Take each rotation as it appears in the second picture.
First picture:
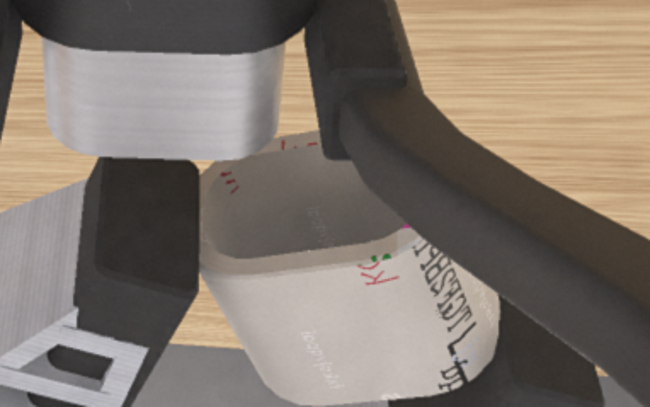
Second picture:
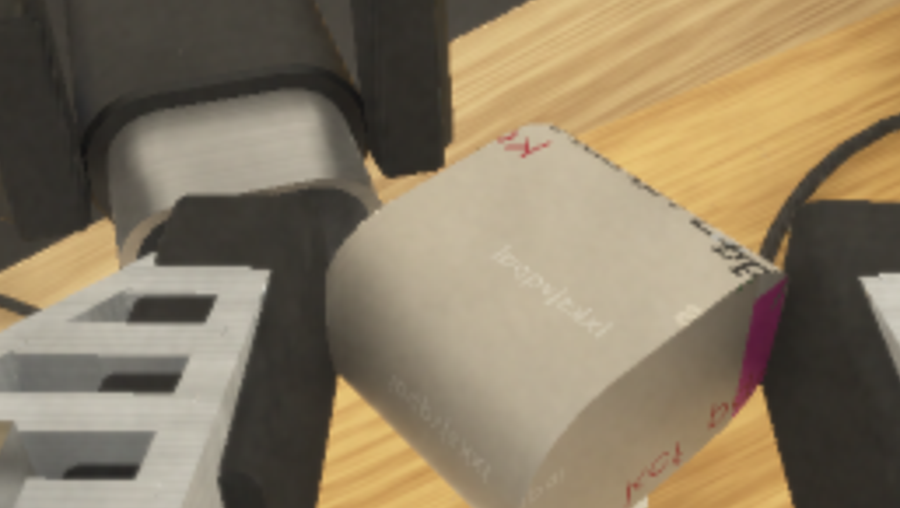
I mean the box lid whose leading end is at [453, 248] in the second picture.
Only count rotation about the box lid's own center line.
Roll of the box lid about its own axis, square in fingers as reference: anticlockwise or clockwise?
anticlockwise
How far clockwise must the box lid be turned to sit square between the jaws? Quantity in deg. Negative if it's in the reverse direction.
4
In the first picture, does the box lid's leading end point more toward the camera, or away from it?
toward
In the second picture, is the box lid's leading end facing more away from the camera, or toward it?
away
